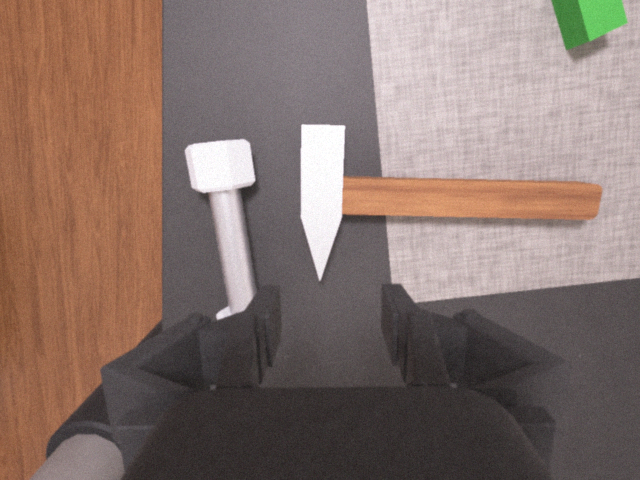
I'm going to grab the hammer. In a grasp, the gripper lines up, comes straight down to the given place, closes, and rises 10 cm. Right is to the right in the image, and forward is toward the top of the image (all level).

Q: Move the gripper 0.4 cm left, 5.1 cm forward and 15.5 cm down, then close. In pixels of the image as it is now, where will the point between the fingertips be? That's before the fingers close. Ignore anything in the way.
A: (324, 159)

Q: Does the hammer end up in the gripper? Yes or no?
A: Yes

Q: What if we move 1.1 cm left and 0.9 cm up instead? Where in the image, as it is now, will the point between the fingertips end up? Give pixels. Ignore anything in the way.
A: (301, 316)

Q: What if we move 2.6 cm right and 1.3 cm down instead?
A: (390, 295)

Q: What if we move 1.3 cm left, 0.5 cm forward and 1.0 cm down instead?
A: (300, 284)

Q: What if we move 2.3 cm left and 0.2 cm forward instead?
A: (272, 301)
